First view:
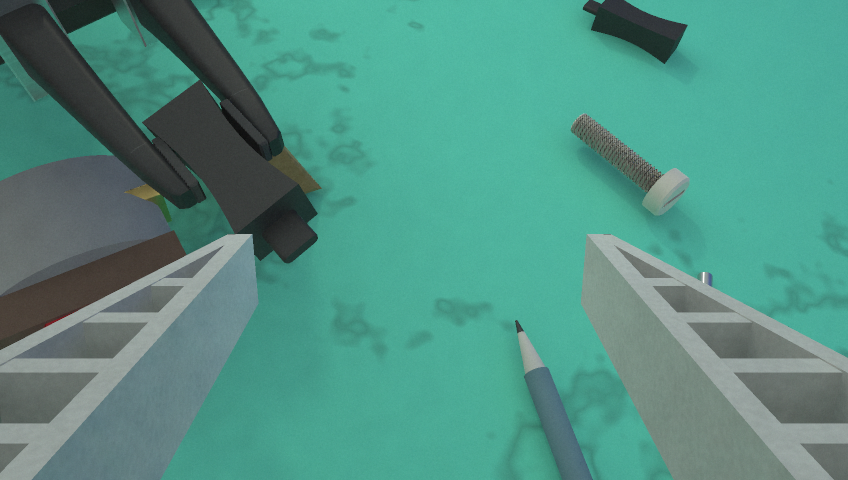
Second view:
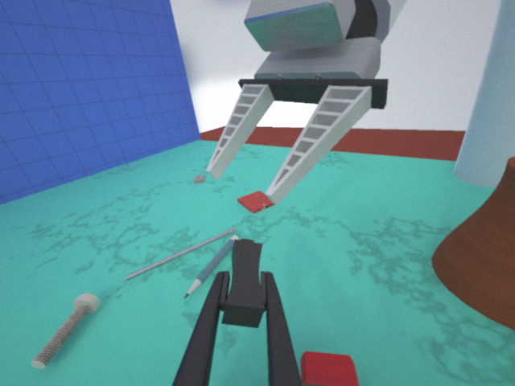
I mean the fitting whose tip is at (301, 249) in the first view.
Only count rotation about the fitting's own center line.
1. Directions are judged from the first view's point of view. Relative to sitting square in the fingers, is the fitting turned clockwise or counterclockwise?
Counterclockwise
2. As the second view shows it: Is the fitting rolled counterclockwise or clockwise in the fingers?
Clockwise
